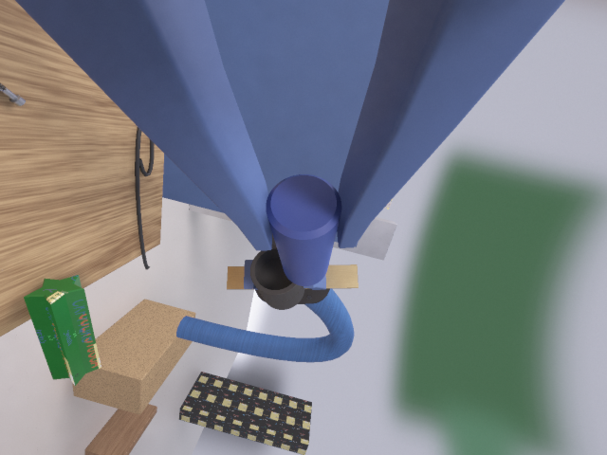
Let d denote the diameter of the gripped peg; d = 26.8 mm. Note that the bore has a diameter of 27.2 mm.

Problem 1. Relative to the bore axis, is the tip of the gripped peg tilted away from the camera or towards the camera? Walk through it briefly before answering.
Tip at (305, 264)
50 mm back along its center line: (304, 228)
If it were straight, that would be at (302, 220)
The difference has a component of 7.7 px towards the camera
At about 2.03 px/mm, that's 7.7 / 2.03 = 3.8 mm
Its back end leans asin(3.8 / 50) = 4° that way, so its tip points away from the camera
Answer: away

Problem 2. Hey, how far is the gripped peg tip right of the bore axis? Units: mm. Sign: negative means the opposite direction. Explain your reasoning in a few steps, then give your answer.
Tip at (305, 264), bore at (276, 268)
Gap along the axis ≈ 4.6 mm
Pushed straight in, it lands at (305, 267)
Its miss has a component of 28.8 px right
Scale that way ≈ 1.63 px/mm
Offset = 28.8 / 1.63 = 17.7 mm
Answer: 17.7

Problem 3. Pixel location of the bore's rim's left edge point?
(254, 273)

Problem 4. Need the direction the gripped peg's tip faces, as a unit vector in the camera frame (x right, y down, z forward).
[0.02, 0.44, 0.90]
